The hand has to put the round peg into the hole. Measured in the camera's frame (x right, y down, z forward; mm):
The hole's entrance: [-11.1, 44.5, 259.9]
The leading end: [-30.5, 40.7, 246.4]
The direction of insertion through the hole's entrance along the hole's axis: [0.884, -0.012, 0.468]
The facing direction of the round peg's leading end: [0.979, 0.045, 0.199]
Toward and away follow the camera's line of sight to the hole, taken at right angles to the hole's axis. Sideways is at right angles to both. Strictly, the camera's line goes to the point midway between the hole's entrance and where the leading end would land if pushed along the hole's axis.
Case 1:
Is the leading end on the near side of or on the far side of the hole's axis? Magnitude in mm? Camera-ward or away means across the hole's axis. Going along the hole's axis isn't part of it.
near side, 3.6 mm
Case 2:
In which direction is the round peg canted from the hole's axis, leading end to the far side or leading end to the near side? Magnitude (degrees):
near side, 16°
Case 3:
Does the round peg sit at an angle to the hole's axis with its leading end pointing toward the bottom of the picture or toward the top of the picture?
down
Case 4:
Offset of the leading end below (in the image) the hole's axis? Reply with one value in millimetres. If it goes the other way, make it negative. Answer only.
-3.5
